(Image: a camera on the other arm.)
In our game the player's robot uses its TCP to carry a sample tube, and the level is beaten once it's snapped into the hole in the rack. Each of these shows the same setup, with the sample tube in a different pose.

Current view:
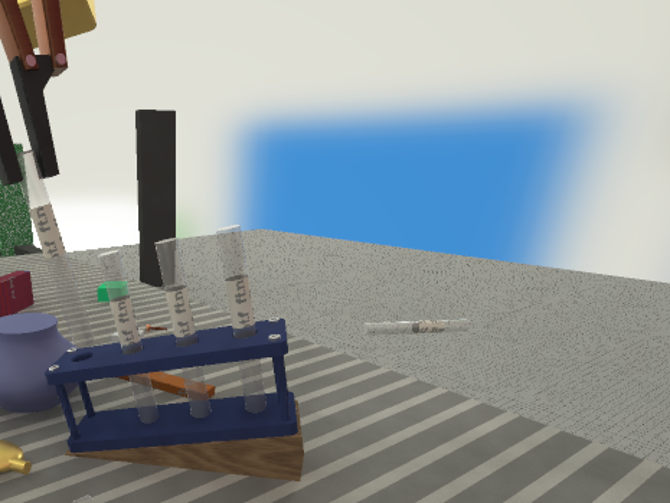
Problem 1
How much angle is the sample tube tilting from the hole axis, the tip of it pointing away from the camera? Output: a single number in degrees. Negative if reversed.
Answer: 1

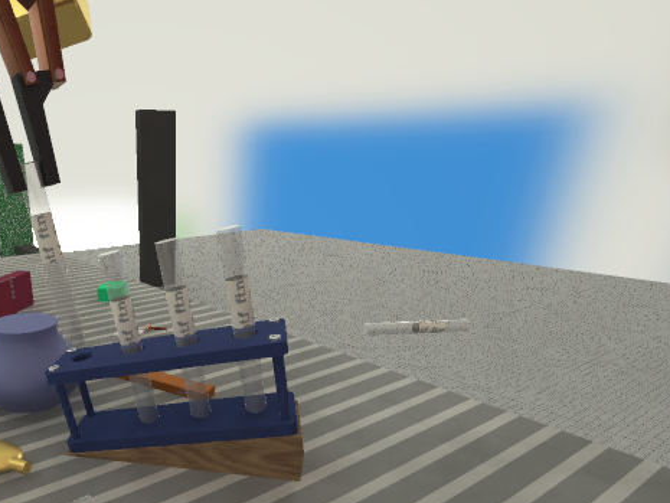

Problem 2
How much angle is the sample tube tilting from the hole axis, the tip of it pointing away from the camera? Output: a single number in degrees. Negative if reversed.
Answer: 2

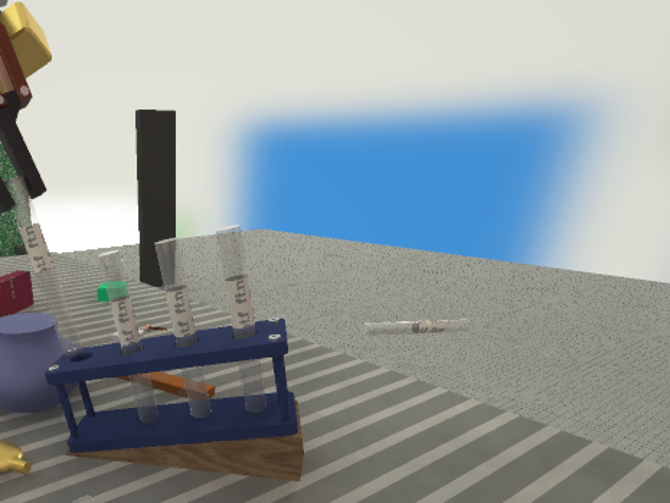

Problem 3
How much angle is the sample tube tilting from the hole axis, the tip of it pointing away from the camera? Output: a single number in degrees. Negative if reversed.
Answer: -8

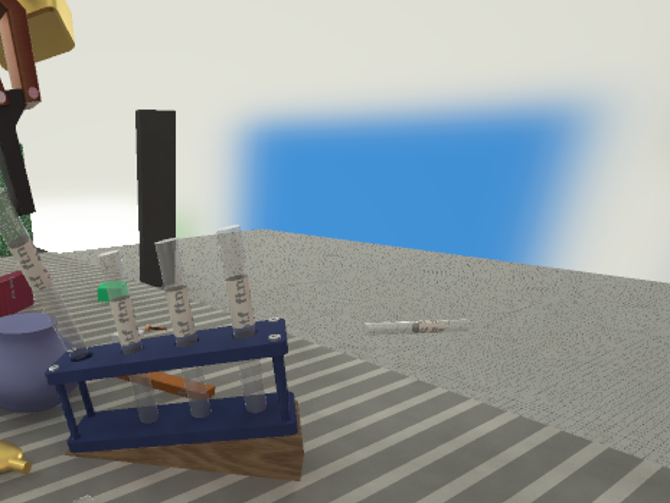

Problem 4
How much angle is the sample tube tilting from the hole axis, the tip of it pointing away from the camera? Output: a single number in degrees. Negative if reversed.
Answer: 20

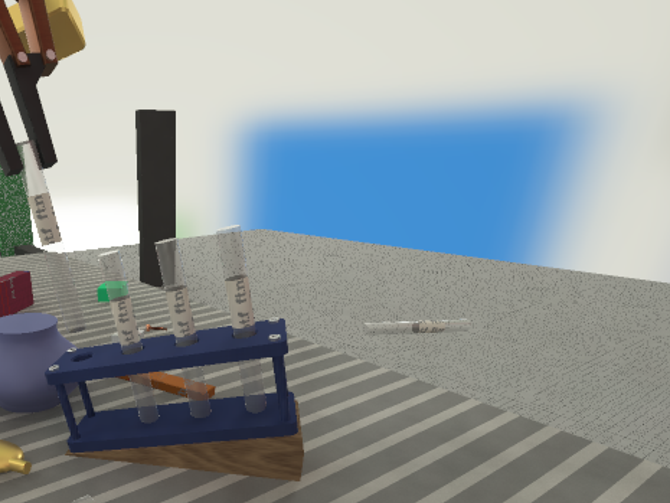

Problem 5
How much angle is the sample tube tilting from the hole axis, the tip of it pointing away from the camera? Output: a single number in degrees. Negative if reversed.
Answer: 0

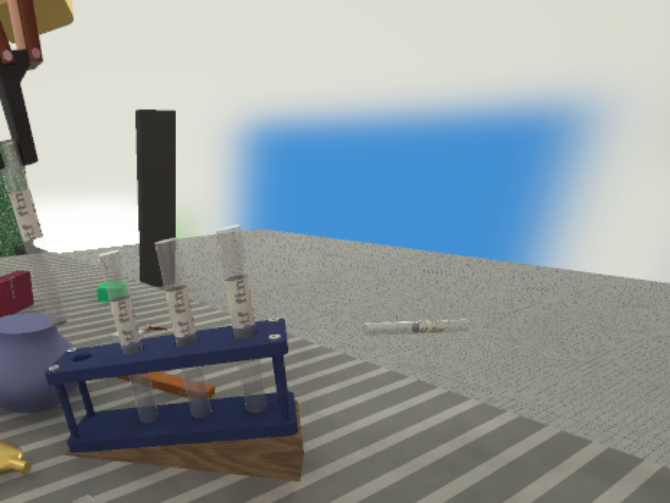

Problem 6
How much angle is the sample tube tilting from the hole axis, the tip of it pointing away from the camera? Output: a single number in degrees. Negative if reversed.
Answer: 0

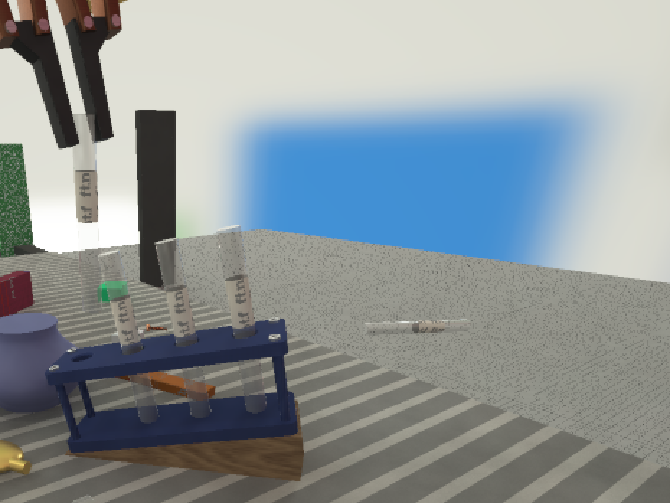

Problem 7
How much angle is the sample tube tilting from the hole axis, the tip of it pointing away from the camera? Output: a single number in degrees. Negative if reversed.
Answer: 8

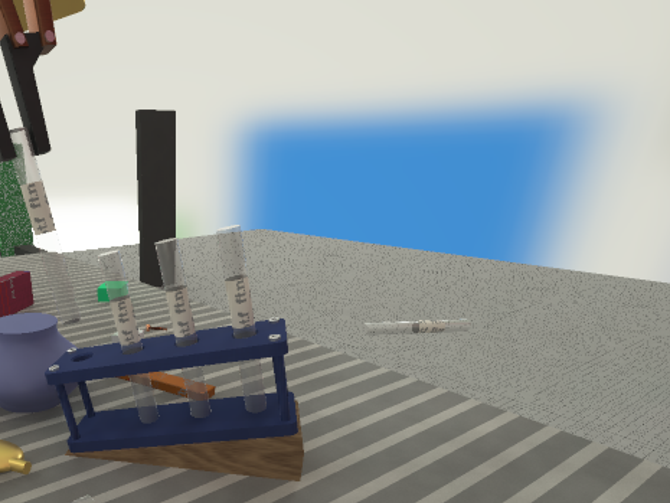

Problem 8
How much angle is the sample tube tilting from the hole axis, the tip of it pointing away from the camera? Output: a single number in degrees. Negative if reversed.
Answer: 0
